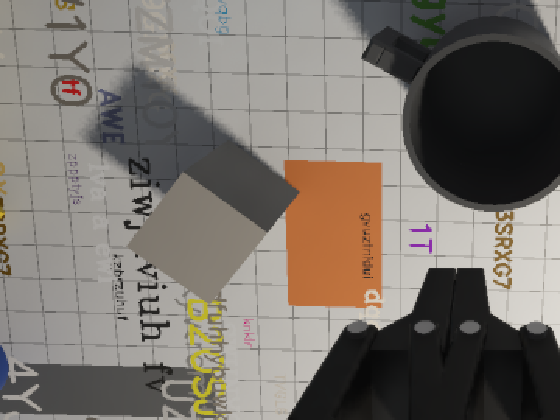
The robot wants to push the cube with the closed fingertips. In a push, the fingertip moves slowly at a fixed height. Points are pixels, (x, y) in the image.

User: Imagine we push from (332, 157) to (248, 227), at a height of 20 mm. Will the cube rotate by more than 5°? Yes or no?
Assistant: Yes
